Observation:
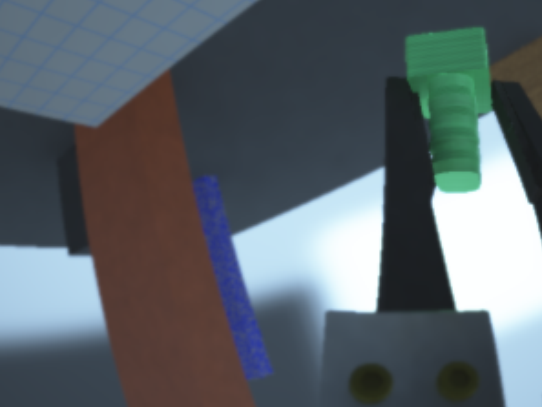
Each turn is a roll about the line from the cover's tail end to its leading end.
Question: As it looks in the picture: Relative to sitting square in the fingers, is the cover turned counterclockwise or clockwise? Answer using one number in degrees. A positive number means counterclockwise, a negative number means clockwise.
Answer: 19
